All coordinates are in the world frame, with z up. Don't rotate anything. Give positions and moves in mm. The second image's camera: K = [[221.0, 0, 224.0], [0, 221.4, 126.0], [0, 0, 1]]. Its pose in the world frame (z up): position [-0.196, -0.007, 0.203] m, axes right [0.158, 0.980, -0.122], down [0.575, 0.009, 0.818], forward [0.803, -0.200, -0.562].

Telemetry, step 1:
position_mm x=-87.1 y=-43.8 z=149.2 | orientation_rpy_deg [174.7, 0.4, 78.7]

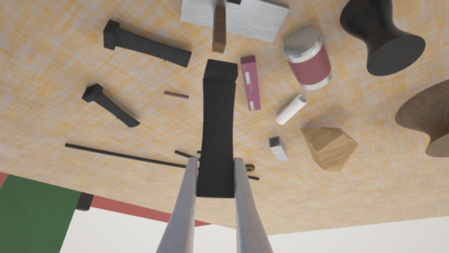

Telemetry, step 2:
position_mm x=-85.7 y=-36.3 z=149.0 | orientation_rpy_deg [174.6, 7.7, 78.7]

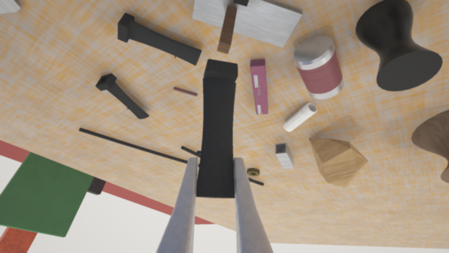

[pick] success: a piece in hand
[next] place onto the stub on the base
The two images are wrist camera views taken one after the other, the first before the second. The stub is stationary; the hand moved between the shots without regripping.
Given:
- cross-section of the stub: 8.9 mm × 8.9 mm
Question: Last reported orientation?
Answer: [174.6, 7.7, 78.7]
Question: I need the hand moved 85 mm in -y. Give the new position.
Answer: x=-85.7 y=-121.3 z=149.0
